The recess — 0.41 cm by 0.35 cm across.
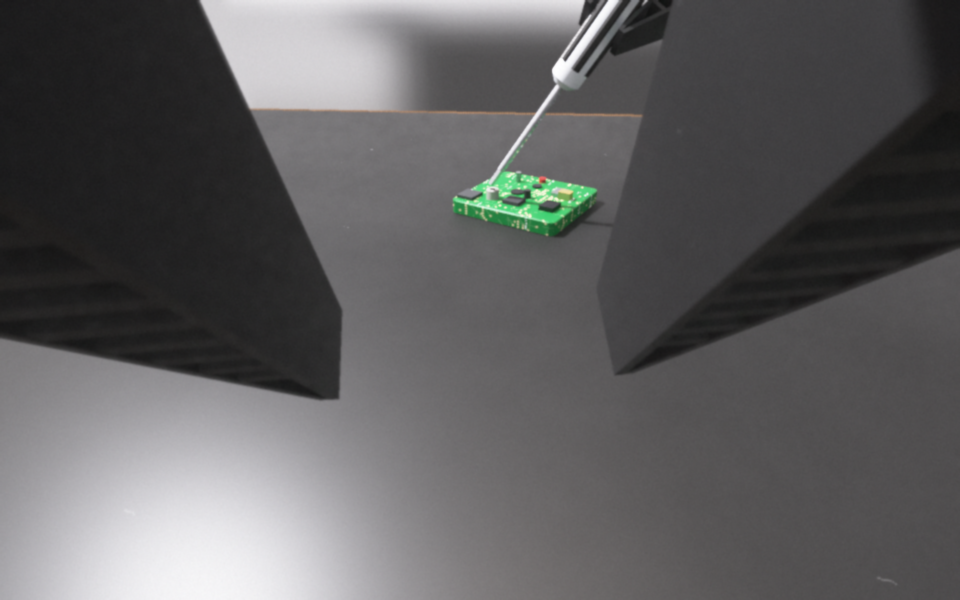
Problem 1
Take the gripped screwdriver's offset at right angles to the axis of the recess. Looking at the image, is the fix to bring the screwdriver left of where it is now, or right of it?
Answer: The fix is to bring it right.

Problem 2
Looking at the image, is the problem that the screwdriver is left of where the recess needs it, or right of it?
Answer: It's left of it.

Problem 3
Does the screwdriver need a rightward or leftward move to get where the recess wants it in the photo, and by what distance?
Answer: Rightward, 1.0 mm

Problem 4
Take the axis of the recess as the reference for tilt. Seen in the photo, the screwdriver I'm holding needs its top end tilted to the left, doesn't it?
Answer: Yes

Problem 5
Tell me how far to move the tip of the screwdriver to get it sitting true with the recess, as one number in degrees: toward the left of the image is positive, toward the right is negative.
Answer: -30.8°

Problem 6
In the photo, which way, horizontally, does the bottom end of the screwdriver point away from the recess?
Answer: Left

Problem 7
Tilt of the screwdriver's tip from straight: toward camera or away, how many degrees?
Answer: Away, 14.0°

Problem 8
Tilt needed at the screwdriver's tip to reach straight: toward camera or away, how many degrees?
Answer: Toward, 14.0°
